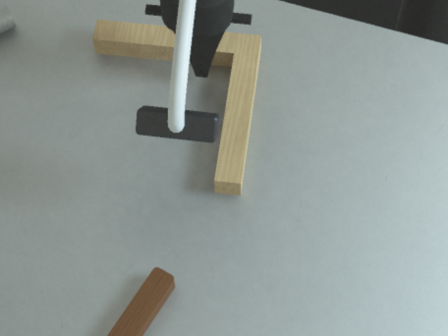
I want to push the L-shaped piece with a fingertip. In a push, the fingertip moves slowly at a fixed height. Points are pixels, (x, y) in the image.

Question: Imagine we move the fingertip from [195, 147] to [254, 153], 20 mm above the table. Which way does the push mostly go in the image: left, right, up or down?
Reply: right

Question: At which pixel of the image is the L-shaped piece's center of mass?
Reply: [204, 79]

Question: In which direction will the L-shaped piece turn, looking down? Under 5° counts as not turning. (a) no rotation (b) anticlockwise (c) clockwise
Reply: b
